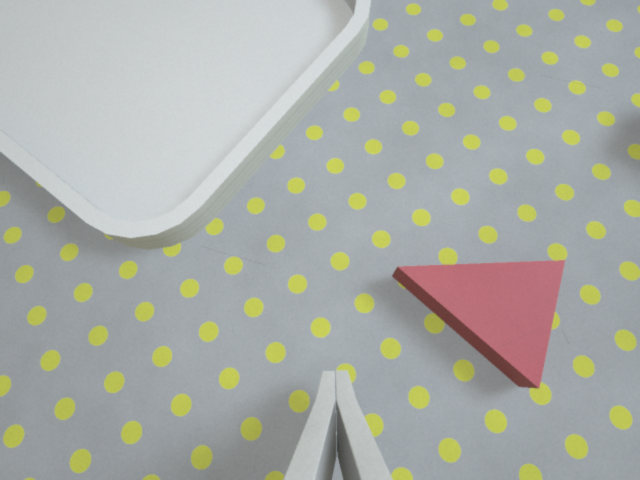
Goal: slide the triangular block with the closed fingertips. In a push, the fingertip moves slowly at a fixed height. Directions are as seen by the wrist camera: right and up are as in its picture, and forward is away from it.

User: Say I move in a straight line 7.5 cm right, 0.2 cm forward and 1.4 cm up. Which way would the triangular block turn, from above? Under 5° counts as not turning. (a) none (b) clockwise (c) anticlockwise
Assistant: c
